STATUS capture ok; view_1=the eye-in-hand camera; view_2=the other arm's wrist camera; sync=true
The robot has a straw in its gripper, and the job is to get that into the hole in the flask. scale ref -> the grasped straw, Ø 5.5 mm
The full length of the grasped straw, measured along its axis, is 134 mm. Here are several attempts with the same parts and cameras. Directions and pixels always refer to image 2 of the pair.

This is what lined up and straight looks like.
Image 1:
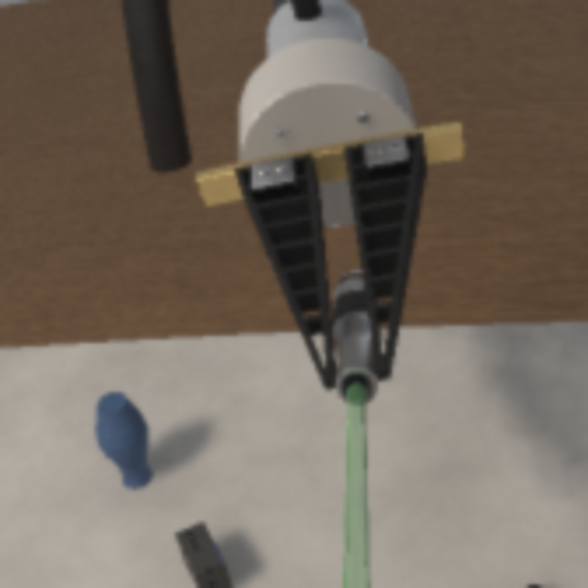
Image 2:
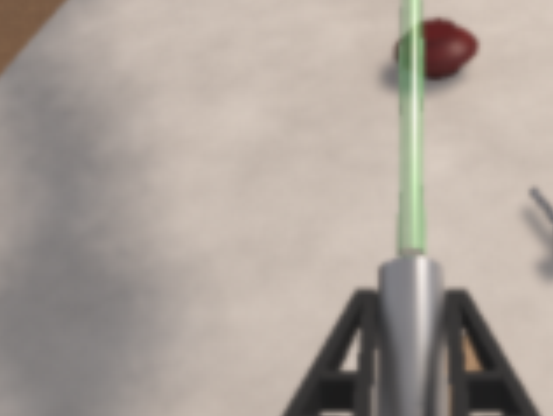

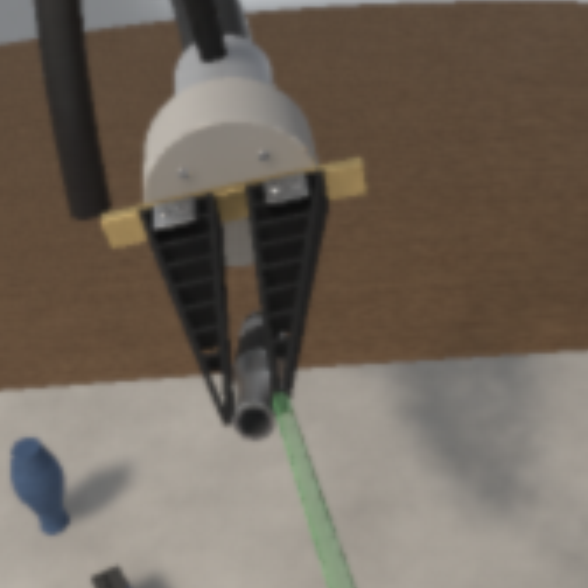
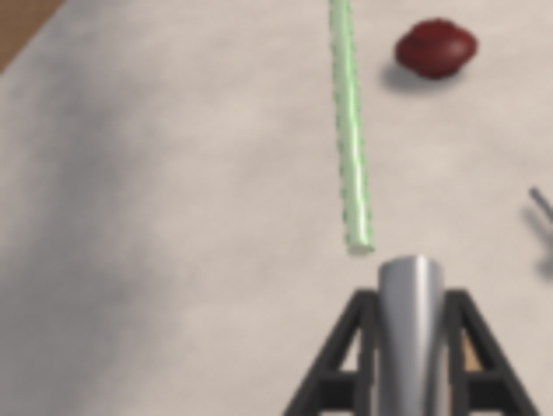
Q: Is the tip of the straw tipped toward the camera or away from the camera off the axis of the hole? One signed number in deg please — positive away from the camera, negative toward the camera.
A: -3

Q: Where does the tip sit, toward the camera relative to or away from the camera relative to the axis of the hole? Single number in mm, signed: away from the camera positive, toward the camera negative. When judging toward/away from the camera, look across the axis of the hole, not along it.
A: -5.3
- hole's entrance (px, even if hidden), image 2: (411, 270)
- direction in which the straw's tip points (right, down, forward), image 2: [0.11, 0.76, -0.64]

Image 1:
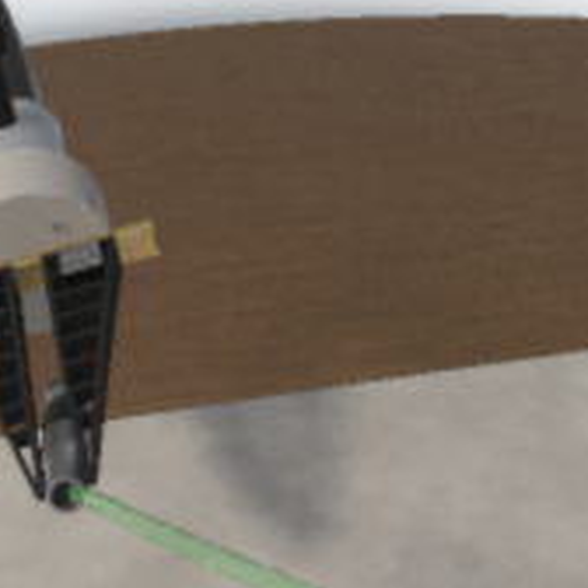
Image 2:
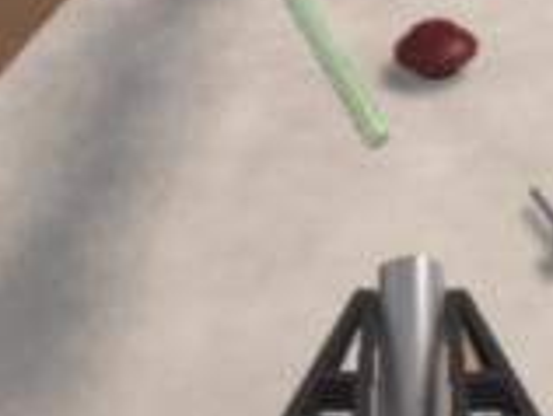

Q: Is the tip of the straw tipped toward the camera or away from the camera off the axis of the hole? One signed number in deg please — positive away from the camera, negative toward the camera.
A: 1

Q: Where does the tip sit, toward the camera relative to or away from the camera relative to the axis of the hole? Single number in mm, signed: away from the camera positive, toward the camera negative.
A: -10.0
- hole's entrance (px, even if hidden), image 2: (411, 270)
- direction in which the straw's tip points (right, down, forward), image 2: [0.45, 0.73, -0.52]
